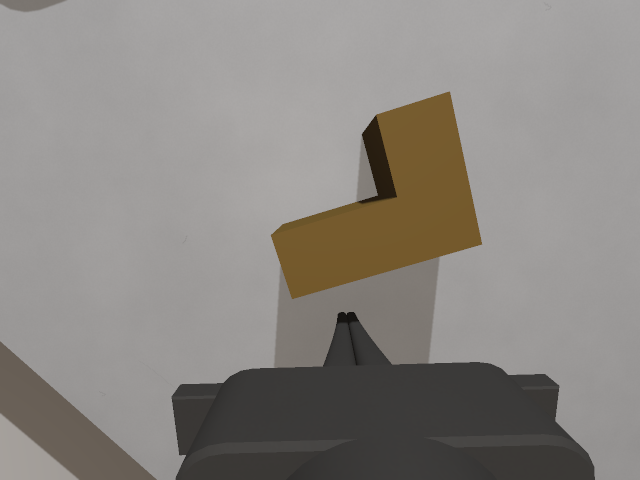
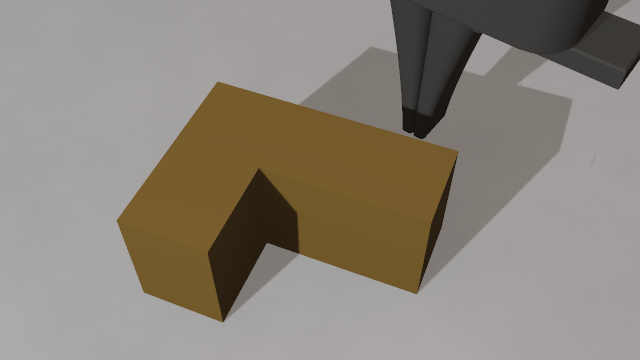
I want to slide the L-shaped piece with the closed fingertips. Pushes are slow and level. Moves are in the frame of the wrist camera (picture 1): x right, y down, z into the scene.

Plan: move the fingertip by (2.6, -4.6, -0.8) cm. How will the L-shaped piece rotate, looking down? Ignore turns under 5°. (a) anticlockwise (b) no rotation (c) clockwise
a
